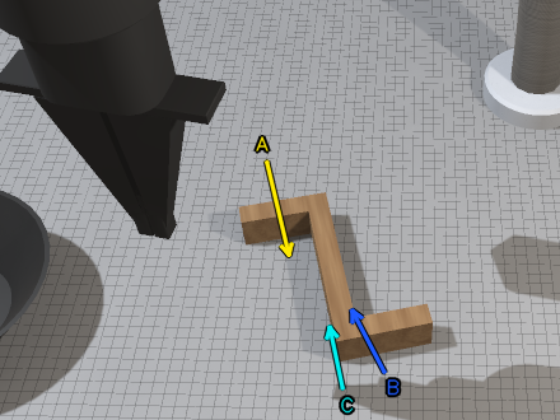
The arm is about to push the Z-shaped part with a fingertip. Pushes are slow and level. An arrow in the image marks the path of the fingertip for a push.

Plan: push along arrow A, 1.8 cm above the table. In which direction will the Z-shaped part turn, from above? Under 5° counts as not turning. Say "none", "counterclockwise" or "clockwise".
counterclockwise
